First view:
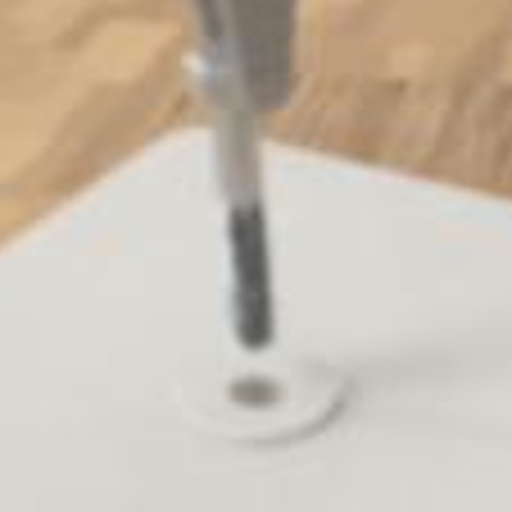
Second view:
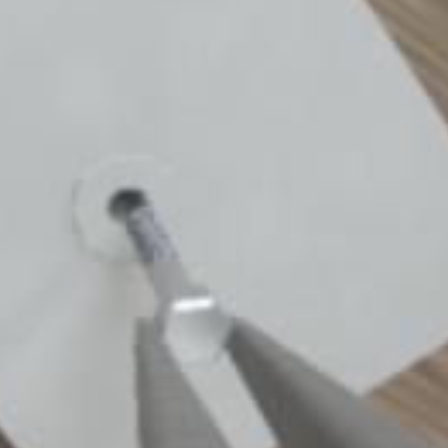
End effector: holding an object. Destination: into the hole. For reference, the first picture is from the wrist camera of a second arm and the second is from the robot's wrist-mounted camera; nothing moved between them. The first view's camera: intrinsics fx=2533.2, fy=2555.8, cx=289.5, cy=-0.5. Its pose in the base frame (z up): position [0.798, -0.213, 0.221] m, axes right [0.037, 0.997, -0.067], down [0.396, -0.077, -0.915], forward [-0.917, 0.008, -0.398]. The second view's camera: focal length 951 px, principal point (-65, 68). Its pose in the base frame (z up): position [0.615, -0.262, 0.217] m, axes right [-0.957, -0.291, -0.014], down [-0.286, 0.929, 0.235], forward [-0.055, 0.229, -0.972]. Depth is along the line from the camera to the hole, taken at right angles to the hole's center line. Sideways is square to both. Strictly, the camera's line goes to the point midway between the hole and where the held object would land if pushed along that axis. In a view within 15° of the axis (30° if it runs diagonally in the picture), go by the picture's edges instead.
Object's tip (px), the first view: (253, 340)
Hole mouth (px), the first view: (260, 389)
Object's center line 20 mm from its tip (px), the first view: (238, 166)
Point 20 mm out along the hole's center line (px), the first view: (245, 217)
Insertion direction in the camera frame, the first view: [0.07, 0.91, 0.40]
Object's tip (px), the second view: (140, 222)
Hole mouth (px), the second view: (129, 209)
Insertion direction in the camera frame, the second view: [0.01, -0.24, 0.97]
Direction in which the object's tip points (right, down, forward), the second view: [0.01, -0.24, 0.97]
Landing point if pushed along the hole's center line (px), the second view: (133, 208)
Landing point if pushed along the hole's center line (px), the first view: (256, 386)

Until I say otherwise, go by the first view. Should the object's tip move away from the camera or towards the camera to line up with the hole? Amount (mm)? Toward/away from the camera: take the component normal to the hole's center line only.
0.6 mm towards
